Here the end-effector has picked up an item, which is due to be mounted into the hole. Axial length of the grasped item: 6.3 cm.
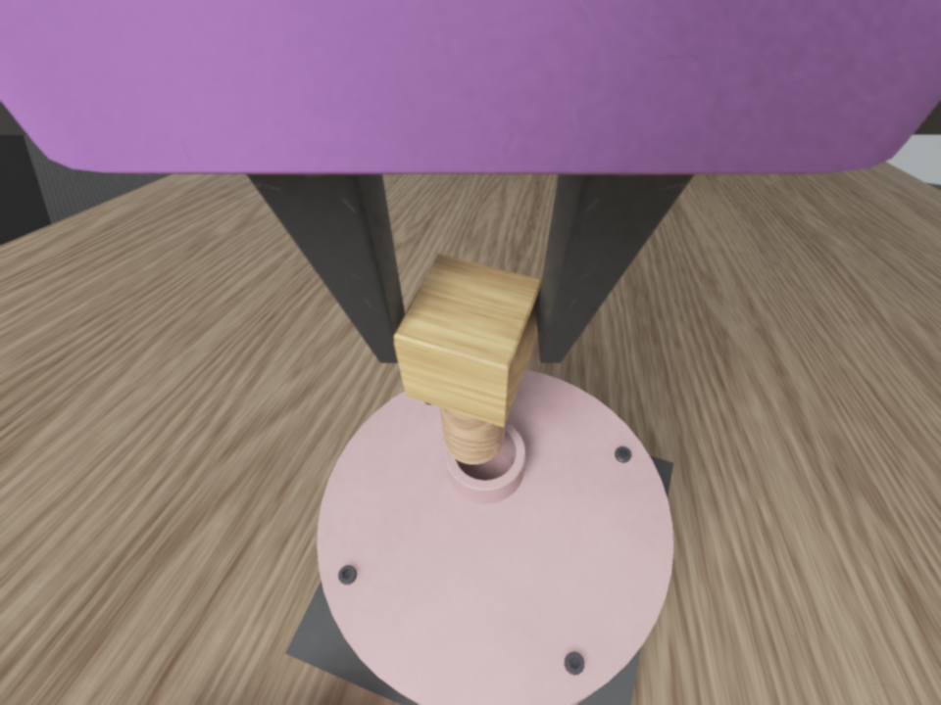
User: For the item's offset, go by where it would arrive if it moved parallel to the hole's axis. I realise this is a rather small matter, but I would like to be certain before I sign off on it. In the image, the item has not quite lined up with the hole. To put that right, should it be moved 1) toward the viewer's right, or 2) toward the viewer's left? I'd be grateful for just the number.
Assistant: 1
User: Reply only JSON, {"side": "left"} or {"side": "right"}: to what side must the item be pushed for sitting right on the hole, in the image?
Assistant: {"side": "right"}
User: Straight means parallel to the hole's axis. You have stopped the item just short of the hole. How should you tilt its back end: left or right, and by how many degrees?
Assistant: Left, 2°
